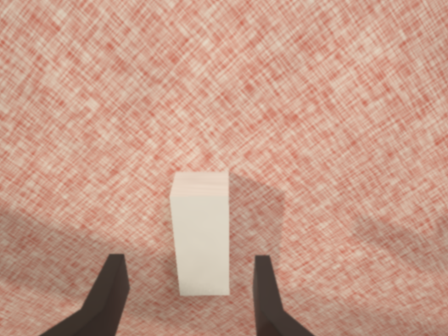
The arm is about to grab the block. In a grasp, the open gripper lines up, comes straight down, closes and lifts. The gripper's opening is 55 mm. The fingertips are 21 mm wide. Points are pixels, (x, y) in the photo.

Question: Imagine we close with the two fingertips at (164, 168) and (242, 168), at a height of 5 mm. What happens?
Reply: It's held firmly, and lifts cleanly.
